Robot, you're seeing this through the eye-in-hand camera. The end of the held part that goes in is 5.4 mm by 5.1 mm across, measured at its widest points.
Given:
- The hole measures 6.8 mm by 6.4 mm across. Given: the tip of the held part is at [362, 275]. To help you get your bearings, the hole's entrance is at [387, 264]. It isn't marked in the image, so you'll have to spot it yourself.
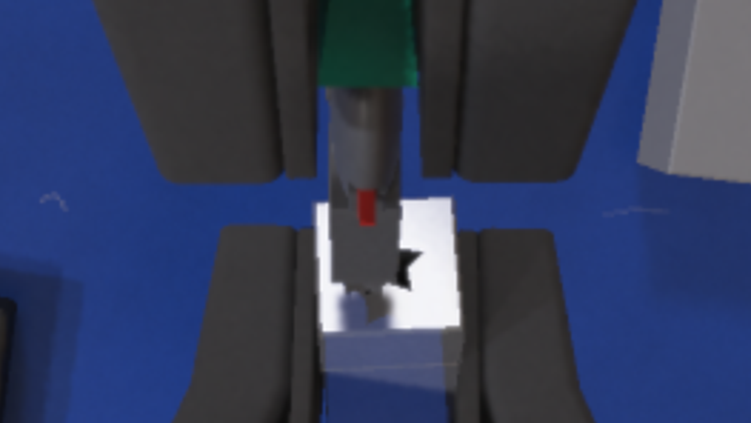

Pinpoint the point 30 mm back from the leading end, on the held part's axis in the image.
[366, 84]
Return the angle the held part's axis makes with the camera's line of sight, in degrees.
26°
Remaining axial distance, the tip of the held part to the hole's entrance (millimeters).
3.0 mm
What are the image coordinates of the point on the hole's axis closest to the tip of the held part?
[387, 249]
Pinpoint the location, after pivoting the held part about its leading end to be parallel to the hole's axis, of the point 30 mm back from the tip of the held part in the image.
[358, 91]
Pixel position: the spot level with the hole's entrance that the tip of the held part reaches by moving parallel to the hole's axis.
[363, 289]
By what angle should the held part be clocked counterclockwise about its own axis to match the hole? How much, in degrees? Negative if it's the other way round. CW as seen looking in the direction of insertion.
+2
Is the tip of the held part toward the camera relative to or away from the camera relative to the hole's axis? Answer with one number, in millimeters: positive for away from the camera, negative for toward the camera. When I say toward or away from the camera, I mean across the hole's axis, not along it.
-2.5
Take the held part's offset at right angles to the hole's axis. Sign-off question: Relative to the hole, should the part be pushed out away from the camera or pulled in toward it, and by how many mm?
Out away from the camera, 2.5 mm
